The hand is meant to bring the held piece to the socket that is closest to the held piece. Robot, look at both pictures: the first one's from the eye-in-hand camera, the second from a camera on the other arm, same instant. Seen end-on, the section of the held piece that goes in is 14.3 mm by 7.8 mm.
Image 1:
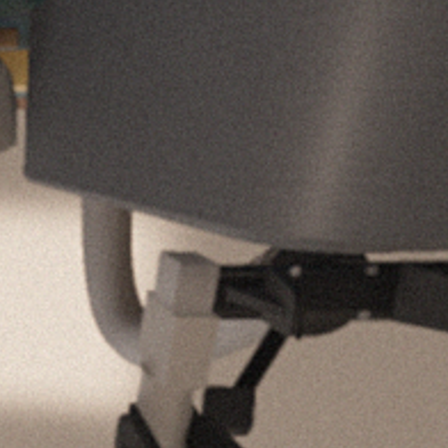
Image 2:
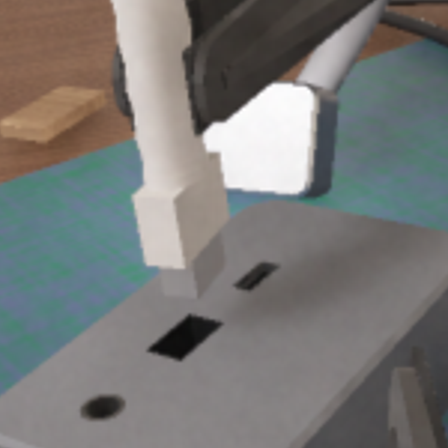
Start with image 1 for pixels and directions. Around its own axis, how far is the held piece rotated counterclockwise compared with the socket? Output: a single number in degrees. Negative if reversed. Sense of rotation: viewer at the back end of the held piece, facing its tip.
11
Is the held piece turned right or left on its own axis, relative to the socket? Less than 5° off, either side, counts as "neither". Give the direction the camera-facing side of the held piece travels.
left
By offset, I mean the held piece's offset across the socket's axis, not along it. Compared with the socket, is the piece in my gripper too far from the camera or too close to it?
It's too close to the camera.
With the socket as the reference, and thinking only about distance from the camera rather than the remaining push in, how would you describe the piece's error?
Closer to the camera than the target
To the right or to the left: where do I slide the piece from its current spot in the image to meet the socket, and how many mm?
To the left, 4 mm
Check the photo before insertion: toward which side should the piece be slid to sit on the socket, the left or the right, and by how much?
The left, 4 mm
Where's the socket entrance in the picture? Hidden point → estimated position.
(179, 194)
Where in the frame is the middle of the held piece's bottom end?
(188, 256)
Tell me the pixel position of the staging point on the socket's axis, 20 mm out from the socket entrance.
(164, 293)
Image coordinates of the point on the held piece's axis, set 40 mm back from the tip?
(159, 430)
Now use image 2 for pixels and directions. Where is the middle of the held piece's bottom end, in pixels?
(195, 281)
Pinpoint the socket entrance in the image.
(185, 336)
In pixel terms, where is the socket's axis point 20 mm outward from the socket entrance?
(170, 254)
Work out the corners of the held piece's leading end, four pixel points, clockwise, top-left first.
(193, 264), (224, 267), (198, 300), (165, 296)
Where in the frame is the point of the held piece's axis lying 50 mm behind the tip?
(156, 45)
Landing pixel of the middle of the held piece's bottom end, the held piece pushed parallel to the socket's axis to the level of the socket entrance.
(203, 327)
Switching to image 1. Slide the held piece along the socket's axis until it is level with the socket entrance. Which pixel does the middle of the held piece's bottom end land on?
(198, 196)
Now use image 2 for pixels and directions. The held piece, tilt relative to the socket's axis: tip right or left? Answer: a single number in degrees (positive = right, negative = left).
0
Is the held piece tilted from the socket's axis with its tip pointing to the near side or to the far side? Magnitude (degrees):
0°
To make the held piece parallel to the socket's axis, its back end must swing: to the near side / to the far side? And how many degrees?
0°
